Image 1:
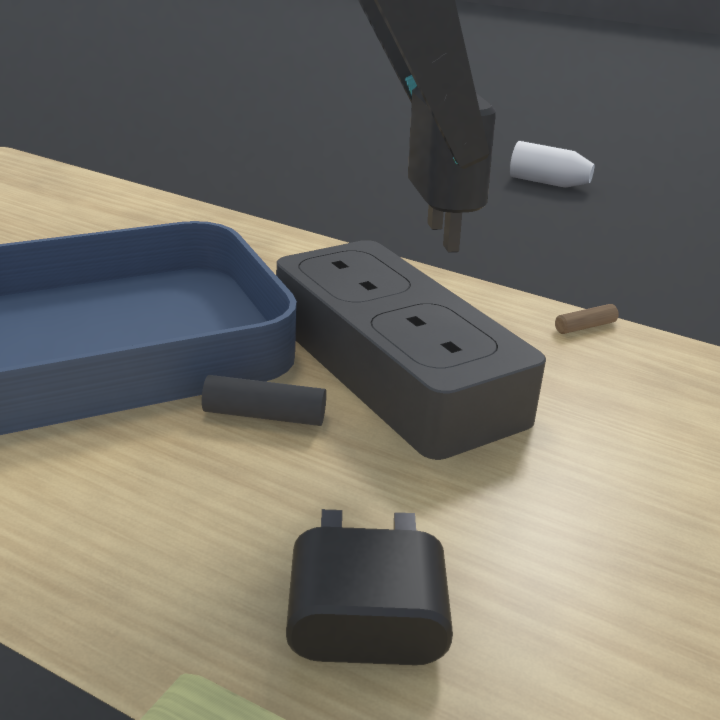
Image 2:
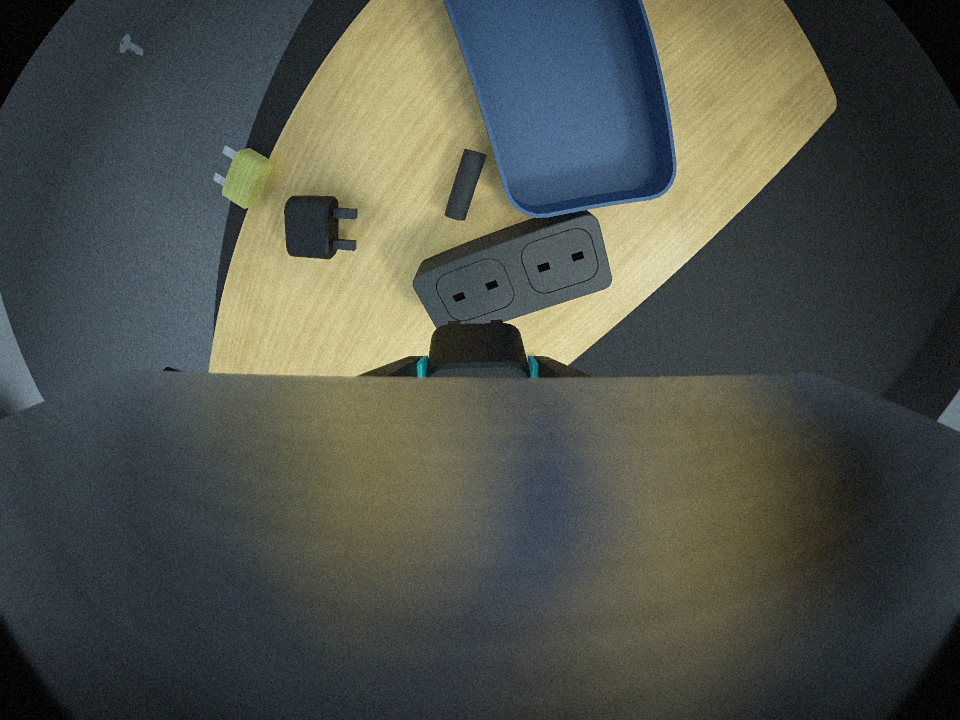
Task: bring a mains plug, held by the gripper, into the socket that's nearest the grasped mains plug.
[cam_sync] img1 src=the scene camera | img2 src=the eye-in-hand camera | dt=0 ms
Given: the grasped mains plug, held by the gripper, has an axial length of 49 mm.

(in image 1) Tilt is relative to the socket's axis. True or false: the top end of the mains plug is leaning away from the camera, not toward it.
True
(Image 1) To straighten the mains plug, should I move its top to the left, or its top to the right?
Top to the right
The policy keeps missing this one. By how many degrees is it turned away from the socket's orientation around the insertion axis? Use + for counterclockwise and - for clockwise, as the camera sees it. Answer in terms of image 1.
-22°
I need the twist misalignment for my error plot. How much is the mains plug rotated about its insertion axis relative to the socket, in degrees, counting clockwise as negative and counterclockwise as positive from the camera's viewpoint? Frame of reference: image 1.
-22°
